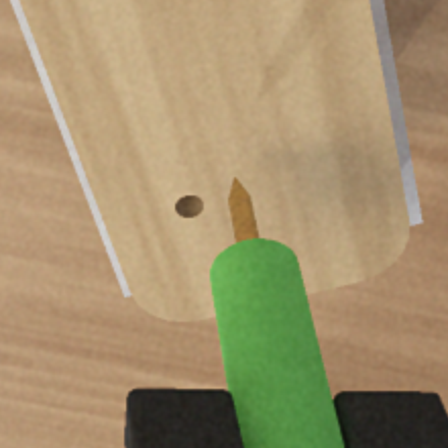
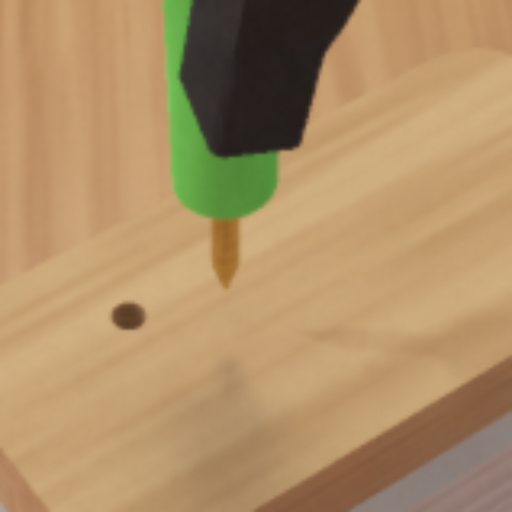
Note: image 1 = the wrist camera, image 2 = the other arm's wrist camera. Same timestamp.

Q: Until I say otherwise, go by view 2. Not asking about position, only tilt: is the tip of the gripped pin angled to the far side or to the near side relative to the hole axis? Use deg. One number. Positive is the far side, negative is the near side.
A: +1
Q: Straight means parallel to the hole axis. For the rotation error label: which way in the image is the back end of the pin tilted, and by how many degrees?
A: Left, 3°
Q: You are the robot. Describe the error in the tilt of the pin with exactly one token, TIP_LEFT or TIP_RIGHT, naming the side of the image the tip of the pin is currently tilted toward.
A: TIP_RIGHT
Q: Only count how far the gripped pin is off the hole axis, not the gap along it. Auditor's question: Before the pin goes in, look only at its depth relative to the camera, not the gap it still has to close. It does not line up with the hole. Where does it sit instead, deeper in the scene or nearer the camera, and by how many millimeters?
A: Nearer the camera, 1.0 mm
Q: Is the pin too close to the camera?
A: Yes.
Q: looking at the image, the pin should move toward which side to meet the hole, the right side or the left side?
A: the left side
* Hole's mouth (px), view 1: (189, 206)
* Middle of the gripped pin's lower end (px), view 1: (235, 178)
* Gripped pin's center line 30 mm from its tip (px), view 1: (275, 378)
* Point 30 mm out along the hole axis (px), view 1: (219, 384)
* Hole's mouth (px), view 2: (128, 316)
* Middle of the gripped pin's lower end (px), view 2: (225, 288)
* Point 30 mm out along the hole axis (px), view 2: (126, 93)
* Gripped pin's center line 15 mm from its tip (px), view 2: (224, 181)
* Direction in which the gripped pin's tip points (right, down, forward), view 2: [0.08, 0.57, 0.82]
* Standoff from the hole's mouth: 5.9 mm
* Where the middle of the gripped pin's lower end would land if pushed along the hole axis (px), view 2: (223, 327)
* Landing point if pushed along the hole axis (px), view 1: (228, 148)
